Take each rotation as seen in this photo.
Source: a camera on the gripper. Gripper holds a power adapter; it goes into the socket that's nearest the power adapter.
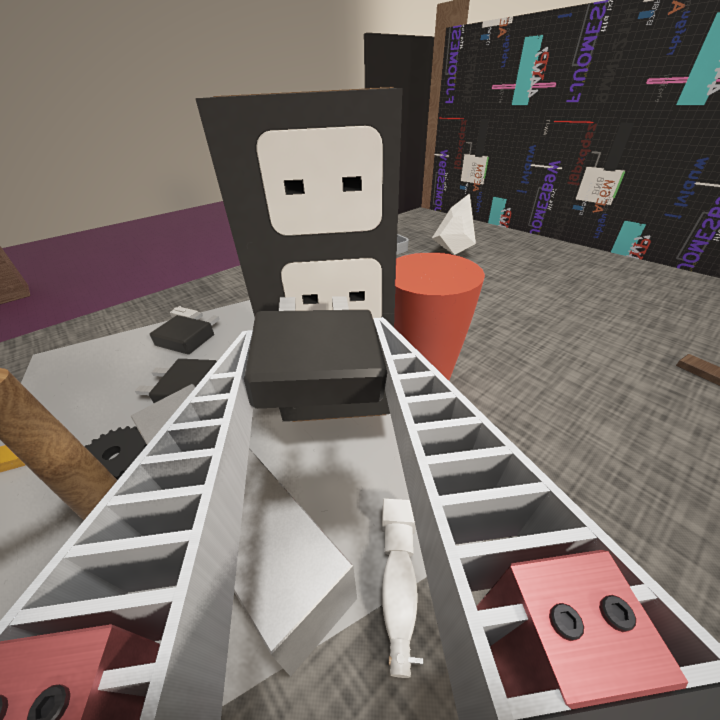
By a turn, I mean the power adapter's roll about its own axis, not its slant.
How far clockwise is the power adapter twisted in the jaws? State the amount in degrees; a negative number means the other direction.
5
